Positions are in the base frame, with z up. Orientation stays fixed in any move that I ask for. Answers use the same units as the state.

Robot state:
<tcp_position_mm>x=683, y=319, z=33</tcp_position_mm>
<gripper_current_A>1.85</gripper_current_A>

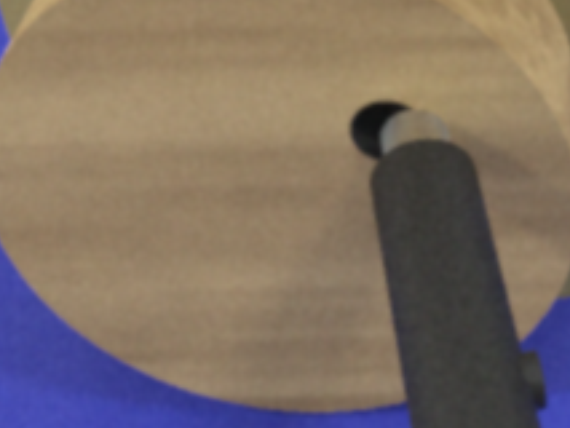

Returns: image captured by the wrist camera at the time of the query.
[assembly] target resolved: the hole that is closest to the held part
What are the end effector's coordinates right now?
x=683, y=319, z=33
